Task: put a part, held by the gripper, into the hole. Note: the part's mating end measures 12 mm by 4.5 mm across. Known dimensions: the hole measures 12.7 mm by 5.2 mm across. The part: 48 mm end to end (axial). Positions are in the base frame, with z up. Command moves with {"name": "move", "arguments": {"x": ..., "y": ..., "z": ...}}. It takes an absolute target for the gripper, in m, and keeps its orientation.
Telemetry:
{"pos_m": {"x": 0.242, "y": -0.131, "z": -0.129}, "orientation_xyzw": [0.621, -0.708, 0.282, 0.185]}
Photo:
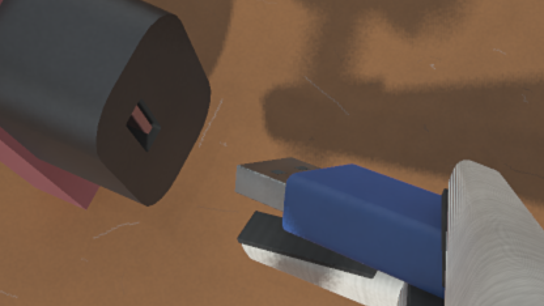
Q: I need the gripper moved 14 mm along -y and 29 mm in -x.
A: {"name": "move", "arguments": {"x": 0.213, "y": -0.145, "z": -0.129}}

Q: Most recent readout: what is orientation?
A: [0.621, -0.708, 0.282, 0.185]
